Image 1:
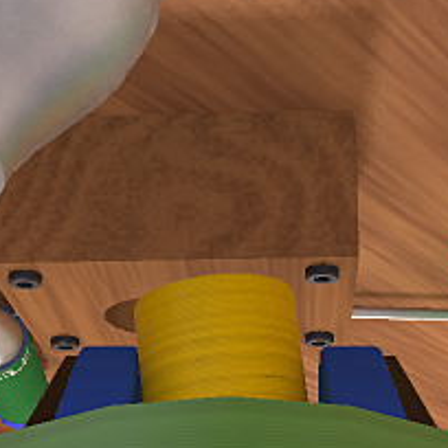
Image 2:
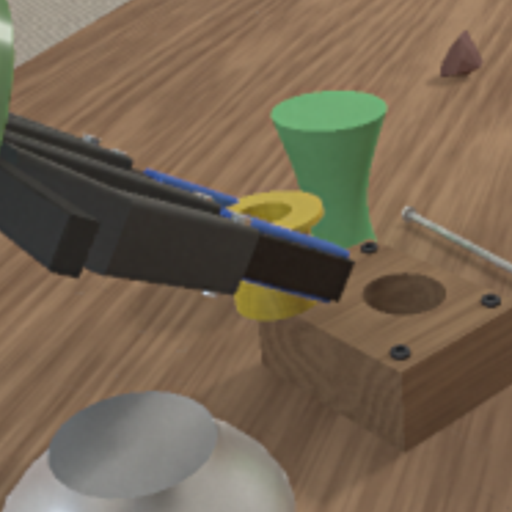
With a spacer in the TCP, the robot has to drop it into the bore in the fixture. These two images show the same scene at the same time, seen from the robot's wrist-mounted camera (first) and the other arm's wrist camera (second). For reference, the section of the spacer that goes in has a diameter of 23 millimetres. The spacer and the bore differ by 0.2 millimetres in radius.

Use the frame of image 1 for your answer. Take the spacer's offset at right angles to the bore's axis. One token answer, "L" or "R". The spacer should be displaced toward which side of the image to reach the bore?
L
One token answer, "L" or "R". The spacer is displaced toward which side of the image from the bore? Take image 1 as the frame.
R
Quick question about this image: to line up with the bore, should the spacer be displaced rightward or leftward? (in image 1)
It should be displaced leftward.
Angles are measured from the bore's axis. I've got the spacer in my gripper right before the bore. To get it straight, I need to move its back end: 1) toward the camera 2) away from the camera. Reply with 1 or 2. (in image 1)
2
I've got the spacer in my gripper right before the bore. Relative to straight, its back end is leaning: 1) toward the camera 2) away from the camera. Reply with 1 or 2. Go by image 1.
1
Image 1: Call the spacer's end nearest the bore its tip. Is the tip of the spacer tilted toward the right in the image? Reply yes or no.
no
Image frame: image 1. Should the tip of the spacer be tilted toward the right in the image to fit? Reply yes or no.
yes
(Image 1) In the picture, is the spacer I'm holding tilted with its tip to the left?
Yes
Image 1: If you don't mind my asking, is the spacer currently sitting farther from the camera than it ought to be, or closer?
closer
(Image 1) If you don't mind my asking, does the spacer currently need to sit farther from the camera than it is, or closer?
farther
